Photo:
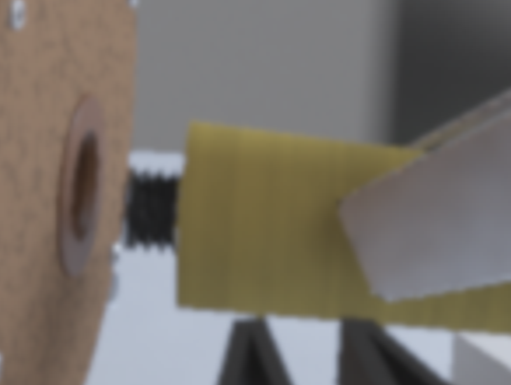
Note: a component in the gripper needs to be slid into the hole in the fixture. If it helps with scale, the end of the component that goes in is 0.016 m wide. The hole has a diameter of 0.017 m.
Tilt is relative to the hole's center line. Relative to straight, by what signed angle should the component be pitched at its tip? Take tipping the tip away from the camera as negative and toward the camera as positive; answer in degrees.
-5°
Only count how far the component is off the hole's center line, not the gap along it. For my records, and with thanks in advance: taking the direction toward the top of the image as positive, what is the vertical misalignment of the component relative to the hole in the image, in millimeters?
-3 mm
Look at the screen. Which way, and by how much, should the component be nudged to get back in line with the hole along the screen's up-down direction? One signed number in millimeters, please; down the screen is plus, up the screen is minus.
-3 mm
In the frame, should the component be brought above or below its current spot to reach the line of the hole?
Above
